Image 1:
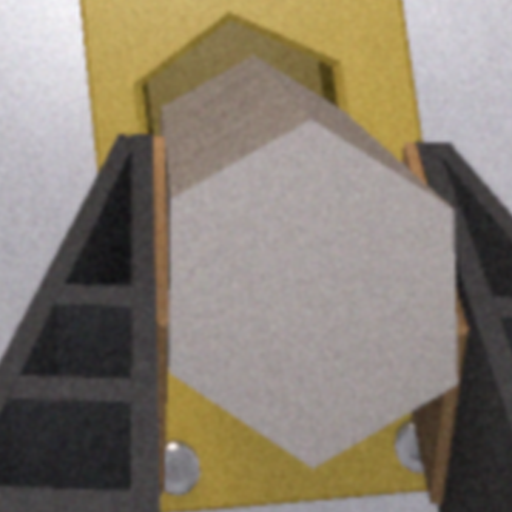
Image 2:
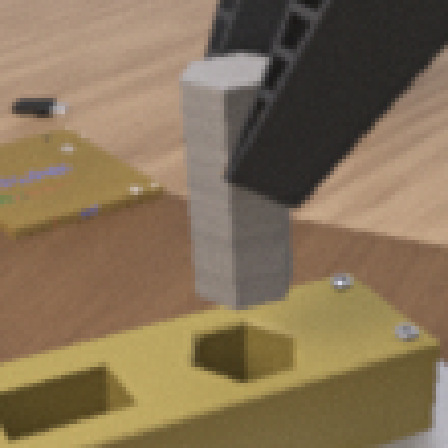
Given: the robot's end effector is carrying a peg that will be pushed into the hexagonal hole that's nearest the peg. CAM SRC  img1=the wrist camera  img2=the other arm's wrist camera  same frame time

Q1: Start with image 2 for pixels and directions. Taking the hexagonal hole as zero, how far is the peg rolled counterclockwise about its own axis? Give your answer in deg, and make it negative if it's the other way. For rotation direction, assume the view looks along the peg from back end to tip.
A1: -8
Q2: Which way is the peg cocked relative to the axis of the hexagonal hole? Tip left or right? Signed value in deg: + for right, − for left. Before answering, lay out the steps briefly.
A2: Tip at (245, 285)
30 mm back along its center line: (238, 159)
If it were straight, that would be at (245, 159)
The difference has a component of 7.2 px left
At about 4.8 px/mm, that's 7.2 / 4.8 = 1.5 mm
Its back end leans asin(1.5 / 30) = 3° that way, so its tip points right
So: 3
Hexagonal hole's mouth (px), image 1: (244, 135)
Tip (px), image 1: (253, 166)
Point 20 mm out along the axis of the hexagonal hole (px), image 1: (254, 173)
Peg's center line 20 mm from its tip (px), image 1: (271, 204)
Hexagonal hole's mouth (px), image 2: (245, 348)
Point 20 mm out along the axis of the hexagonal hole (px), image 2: (245, 270)
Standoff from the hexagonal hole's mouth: 16.3 mm
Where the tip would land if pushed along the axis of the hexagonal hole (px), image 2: (245, 348)
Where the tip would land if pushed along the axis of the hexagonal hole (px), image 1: (245, 135)
